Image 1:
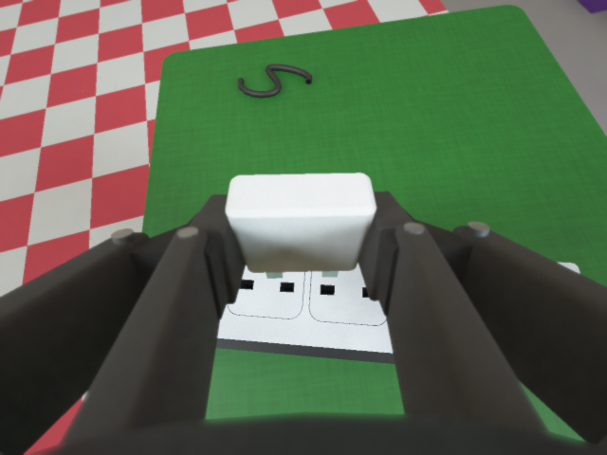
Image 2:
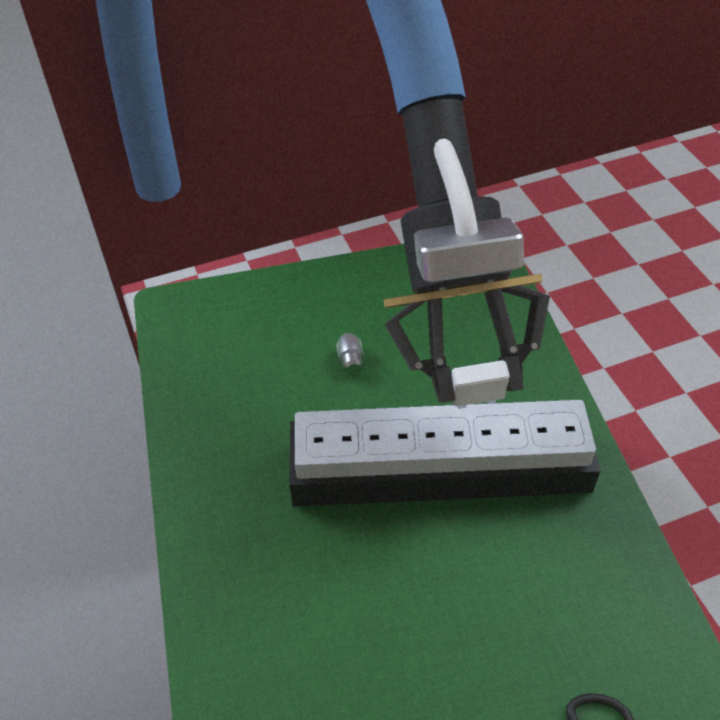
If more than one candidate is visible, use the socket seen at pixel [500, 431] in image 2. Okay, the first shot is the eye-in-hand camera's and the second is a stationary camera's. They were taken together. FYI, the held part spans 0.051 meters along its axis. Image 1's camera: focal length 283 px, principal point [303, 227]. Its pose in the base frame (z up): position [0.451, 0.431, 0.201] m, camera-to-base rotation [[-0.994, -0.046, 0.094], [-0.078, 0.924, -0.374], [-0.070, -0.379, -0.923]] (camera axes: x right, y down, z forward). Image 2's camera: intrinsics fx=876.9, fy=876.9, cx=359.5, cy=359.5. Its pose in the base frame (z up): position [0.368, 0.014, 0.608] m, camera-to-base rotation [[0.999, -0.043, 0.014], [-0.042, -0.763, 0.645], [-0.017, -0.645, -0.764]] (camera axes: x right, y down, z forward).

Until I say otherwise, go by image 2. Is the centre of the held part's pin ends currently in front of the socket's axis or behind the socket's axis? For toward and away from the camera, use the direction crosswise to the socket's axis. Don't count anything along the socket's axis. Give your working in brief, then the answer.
Image 2: tip at [476, 404], socket at [500, 431]
Image 1: tip at [302, 273], socket at [266, 285]
Let g be the gap along the axis, d the offset away from image 2's camera, and s the offset to the right in image 2
s ≈ -21.3 mm
In image 2 it looks 17.0 mm out along the axis: 0.59 g + 0.81 d + 0.02 s = 17.0
In image 1 it looks -13.3 mm across the axis (down is positive): 0.91 d + 0.41 s = -13.3
Solving: g = 36.4 mm, d = -5.0 mm
So: in front

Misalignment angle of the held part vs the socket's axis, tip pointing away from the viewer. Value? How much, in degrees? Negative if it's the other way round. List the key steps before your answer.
Tip at [476, 404]
50 mm back along its center line: [480, 373]
If it were straight, that would be at [482, 360]
The difference has a component of 11.7 px toward the viewer
At about 1.1 px/mm, that's 11.7 / 1.1 = 10.6 mm
Its rear end leans asin(10.6 / 50) = 12° that way, so its tip points away from the viewer
So: +12

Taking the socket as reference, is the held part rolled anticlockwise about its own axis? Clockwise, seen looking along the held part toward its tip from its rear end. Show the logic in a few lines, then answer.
Across its tip, its midline runs from [457, 407] to [494, 400]
Matched to the socket, that would run from [457, 405] to [495, 402]
So it's rolled about 6° anticlockwise
So: yes
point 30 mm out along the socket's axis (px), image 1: [253, 272]
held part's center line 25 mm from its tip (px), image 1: [301, 242]
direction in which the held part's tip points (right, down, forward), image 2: [0.05, 0.47, 0.88]
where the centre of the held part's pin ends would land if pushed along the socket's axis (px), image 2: [472, 432]
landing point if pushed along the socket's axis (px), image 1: [307, 289]

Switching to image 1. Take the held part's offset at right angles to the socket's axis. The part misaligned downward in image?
Yes
